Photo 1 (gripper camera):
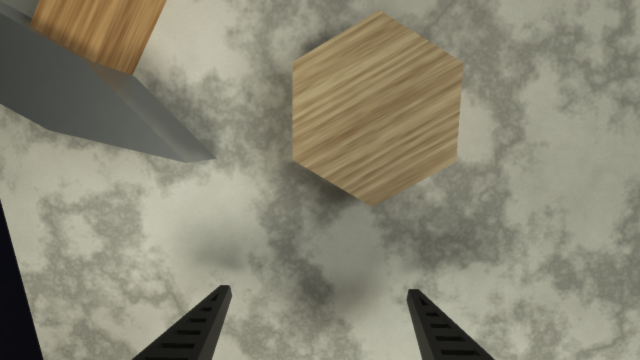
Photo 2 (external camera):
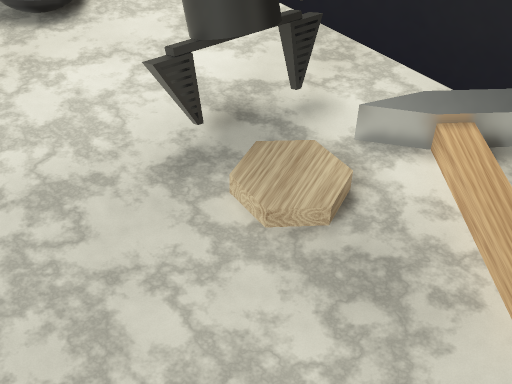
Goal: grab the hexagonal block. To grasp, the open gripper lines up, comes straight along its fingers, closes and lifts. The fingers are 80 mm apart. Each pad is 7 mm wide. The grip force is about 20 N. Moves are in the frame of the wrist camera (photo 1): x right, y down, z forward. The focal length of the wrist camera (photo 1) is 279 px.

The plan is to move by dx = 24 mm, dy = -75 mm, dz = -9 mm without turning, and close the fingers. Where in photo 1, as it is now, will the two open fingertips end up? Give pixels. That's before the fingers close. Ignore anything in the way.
[280, 123] and [470, 125]

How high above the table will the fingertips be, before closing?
12 mm

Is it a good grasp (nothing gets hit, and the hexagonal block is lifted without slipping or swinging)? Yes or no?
Yes

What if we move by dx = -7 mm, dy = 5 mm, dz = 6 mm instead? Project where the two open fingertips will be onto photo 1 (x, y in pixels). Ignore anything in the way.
[220, 296] and [388, 299]
